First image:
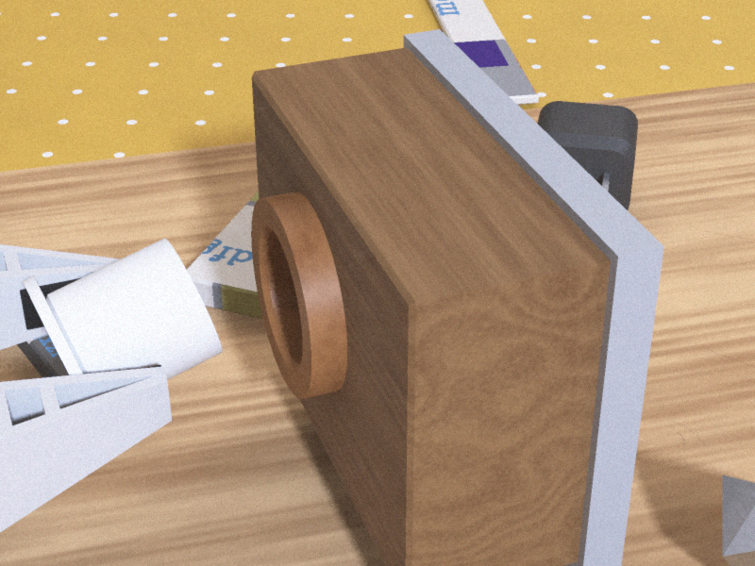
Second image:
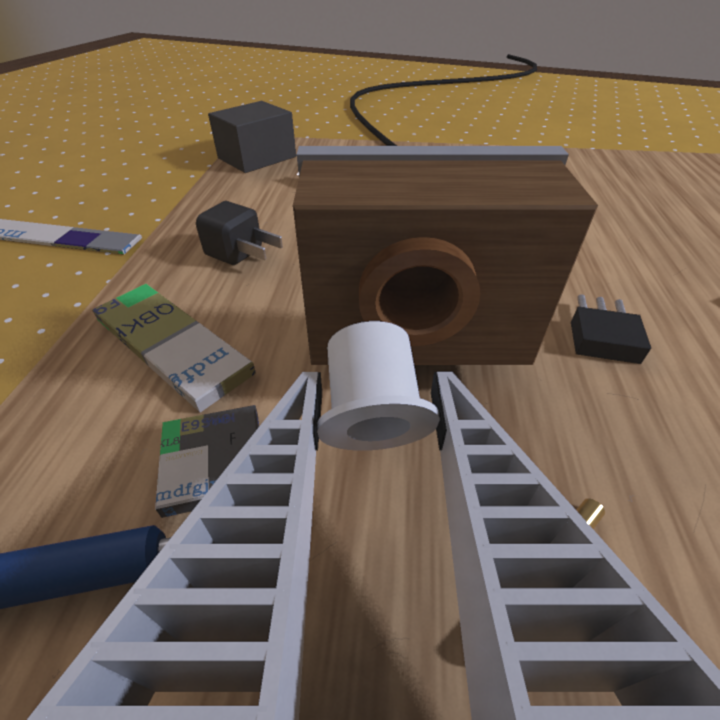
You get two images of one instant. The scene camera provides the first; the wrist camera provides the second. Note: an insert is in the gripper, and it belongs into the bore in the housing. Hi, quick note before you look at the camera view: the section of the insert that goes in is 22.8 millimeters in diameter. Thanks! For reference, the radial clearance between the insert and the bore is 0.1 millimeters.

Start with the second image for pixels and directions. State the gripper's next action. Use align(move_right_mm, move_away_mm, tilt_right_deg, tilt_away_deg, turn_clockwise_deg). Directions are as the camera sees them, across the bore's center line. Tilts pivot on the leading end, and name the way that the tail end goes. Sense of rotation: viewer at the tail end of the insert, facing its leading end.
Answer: align(15.4, -4.0, -4, -15, 0)
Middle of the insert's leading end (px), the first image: (193, 295)
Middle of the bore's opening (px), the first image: (279, 299)
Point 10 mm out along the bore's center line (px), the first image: (222, 310)
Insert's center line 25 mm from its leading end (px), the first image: (64, 359)
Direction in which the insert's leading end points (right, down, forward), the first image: [0.87, -0.44, 0.21]
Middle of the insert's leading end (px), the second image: (368, 345)
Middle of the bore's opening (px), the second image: (419, 302)
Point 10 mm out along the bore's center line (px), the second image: (422, 324)
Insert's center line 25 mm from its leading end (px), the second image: (378, 429)
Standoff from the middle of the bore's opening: 1.19 cm
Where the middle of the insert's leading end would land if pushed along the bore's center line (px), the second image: (367, 318)
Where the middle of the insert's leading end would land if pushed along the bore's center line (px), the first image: (257, 282)
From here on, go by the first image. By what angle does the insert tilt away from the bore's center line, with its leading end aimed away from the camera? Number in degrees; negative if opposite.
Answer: -4
